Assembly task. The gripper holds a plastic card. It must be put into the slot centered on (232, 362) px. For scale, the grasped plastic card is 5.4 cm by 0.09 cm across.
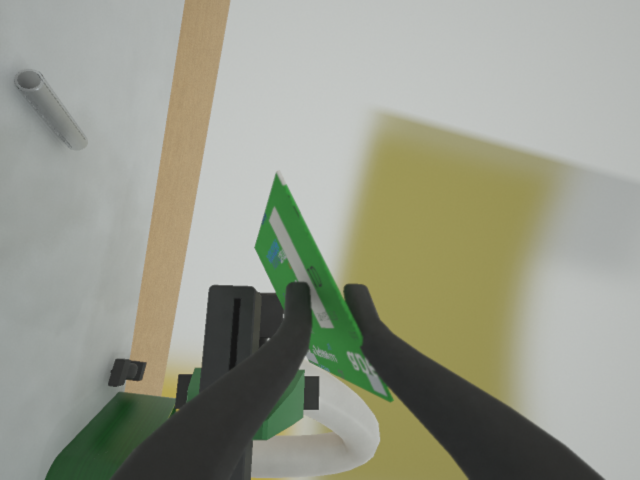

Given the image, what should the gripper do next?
Swing the plastic card's rear end 8 degrees to the left, pivoting on its tip. Turn it 29 degrees clockwise, as seen from its rear end. Shift the plastic card 21.4 mm to the left and 25.0 mm toward the bottom of the picture. Then push it straight in.
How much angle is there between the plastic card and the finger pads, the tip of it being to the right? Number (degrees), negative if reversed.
-8
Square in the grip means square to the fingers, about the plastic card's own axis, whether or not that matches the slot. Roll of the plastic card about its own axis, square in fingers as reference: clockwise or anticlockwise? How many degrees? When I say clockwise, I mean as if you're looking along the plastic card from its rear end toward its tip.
Anticlockwise, 29 degrees
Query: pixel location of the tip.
(282, 303)
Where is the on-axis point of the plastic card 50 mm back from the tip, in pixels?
(302, 294)
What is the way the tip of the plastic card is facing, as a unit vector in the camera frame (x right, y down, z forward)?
[-0.22, 0.21, 0.95]
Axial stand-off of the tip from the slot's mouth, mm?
Unclear when looking along the axis: probably 8 to 27 mm. A look from the side would help.
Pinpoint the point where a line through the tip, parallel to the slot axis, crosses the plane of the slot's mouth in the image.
(282, 305)
